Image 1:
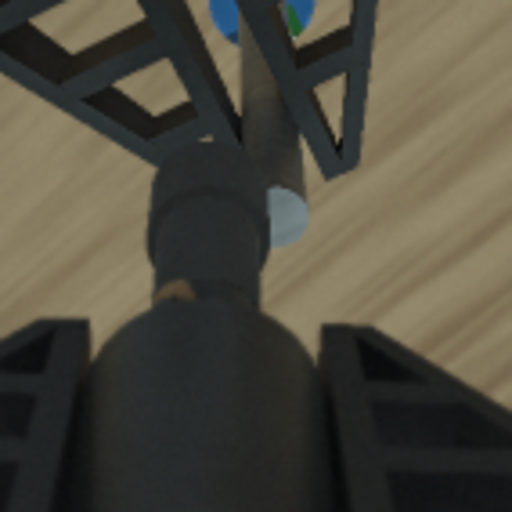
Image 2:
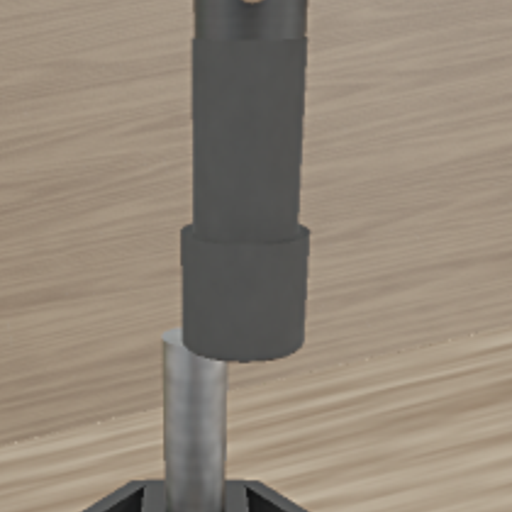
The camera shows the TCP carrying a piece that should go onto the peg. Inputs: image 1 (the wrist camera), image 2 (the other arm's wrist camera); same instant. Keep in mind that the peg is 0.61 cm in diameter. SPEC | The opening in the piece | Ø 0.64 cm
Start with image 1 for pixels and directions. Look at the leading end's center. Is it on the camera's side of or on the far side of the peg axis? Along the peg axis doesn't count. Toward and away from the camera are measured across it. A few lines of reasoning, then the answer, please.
Image 1: leading end at (209, 194), peg at (275, 218)
Image 2: leading end at (242, 343), peg at (195, 336)
Let g be the gap along the axis, d the offset away from image 1's camera, and s the offset to the right in image 1
s ≈ -5.9 mm
In image 1 it looks -2.5 mm out along the axis: 0.46 g + 0.89 d + 0.04 s = -2.5
In image 2 it looks -0.6 mm out along the axis: 0.95 g + 0.27 d + 0.12 s = -0.6
Solving: g = 1.0 mm, d = -3.1 mm
=> camera's side

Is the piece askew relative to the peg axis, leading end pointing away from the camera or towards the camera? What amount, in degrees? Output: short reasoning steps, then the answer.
If it were straight, the piece would be seen about 26° from end-on
It's seen about 25° from end-on
Its tail end leans 26 - 25 = 1° towards the camera, so its leading end points away from the camera
=> 1° away

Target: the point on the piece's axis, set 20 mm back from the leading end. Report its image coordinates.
(206, 306)

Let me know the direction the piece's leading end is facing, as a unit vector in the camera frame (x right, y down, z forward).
[0.03, -0.56, 0.83]

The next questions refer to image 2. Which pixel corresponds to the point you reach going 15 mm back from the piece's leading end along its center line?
(247, 157)

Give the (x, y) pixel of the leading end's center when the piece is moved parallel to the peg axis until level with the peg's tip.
(242, 354)

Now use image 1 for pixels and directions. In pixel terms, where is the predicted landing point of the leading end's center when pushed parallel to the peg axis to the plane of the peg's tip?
(209, 189)

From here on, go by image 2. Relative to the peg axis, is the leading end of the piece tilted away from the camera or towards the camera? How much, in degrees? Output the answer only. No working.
1° away

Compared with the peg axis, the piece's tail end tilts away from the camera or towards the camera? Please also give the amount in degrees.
1° towards
